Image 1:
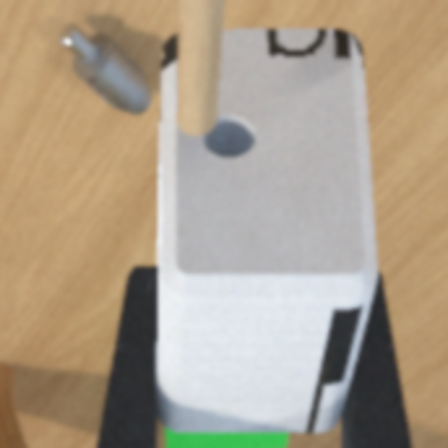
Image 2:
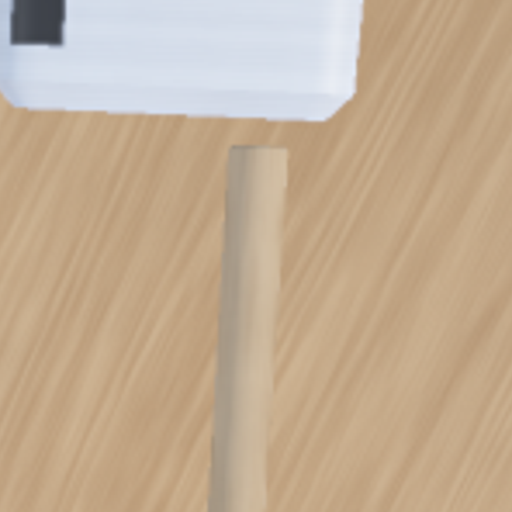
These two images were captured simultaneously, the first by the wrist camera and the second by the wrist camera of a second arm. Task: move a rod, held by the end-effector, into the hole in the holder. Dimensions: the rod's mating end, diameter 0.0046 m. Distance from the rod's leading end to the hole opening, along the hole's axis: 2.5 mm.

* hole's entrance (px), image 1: (229, 136)
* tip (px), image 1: (196, 119)
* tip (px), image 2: (258, 147)
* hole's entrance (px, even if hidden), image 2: (210, 110)
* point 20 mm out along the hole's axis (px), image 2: (191, 376)
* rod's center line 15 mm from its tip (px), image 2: (246, 348)
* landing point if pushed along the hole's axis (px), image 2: (261, 112)
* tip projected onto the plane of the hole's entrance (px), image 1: (195, 135)
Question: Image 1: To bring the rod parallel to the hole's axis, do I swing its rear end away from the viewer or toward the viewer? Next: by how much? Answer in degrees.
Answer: 5° away
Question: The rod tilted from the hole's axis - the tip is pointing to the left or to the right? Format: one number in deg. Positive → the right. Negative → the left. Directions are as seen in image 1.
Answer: 0
